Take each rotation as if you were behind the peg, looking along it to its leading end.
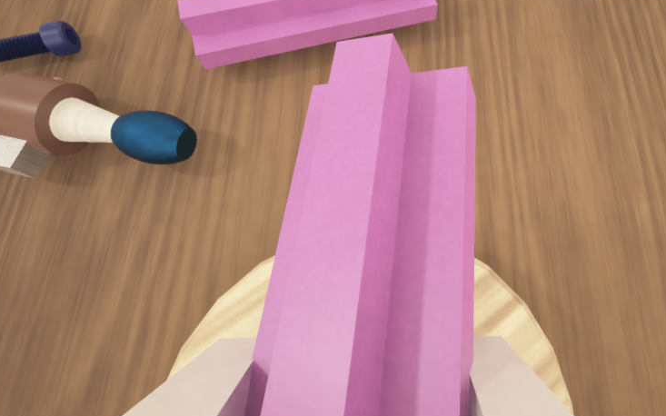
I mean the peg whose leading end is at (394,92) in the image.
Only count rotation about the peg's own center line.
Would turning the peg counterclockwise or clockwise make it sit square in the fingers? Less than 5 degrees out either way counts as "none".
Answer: Clockwise

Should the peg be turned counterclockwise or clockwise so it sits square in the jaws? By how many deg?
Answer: 20 degrees clockwise

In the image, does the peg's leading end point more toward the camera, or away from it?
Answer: Away
